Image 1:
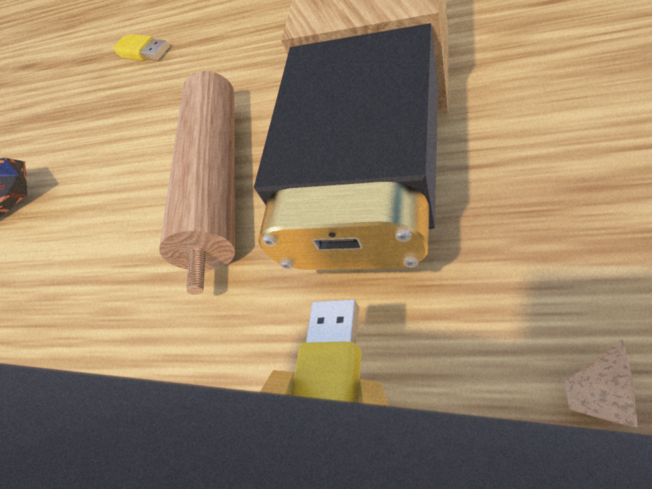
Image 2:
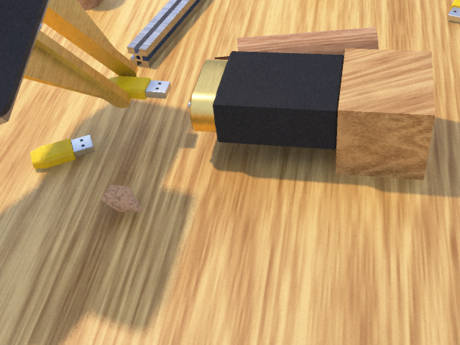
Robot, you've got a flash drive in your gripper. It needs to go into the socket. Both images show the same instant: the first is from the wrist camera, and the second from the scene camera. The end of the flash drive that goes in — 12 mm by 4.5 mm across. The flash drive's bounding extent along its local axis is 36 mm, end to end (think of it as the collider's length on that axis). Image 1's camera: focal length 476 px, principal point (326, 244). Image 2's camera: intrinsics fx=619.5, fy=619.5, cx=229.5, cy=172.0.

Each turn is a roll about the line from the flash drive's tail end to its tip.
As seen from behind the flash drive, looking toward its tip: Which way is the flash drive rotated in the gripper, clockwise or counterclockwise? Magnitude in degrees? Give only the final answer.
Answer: 22 degrees counterclockwise

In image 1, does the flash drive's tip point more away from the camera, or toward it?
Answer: Away

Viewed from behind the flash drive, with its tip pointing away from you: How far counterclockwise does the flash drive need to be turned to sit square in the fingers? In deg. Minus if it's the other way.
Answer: -22

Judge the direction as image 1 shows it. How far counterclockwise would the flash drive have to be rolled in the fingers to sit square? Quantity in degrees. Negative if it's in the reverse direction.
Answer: -22

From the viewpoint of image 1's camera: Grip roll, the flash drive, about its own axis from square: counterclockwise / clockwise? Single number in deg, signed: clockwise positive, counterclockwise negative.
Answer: -22
